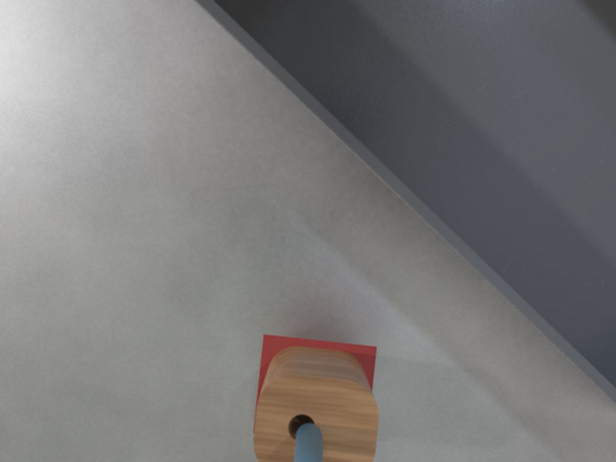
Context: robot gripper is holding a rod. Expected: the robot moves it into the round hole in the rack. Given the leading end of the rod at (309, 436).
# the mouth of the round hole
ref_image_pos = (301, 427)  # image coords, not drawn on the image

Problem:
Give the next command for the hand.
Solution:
Move the rod 1.9 mm left and 1.7 mm toward the camera. Then push it straight in.
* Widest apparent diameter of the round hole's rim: 27 px
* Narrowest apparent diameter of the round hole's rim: 27 px
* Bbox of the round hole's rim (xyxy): [288, 414, 315, 441]
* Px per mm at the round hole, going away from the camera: 3.9
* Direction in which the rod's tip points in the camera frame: [0.01, 0.01, 1.00]
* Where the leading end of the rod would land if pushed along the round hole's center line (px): (309, 434)
